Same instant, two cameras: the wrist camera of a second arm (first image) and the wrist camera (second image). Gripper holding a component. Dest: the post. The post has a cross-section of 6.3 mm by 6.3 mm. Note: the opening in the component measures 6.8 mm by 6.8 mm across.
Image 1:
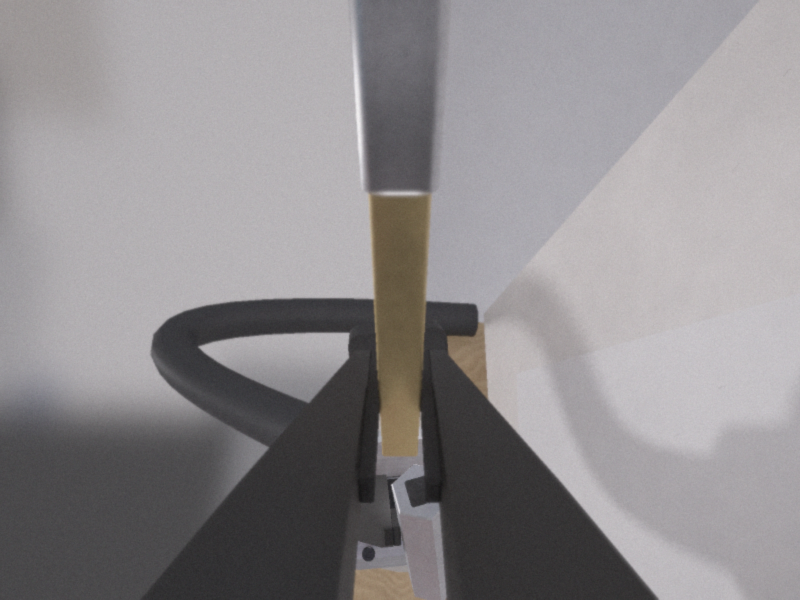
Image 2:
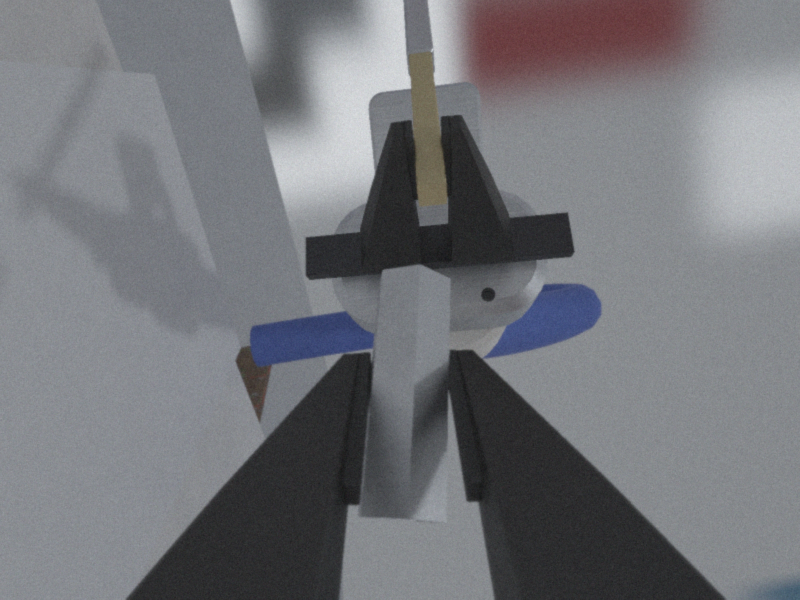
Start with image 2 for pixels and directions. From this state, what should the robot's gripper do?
Tilt the component's back end 6° right and 8° towards the camera, pivoting on its leading end. Twist it 15° counterclockwise, as seen from its back end. Shift the component 5.0 mm right and 1.7 mm away from the camera. Then push it straight on.
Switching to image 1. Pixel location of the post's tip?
(399, 440)
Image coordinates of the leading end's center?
(422, 490)
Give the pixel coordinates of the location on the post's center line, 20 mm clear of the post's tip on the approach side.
(399, 488)
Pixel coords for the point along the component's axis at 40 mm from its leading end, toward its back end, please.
(433, 574)
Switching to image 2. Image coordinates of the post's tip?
(432, 194)
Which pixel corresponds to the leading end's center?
(413, 282)
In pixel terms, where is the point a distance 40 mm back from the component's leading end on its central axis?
(400, 514)
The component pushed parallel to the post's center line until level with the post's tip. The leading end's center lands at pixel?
(409, 191)
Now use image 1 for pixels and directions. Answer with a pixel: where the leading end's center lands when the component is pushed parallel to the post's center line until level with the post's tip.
(426, 431)
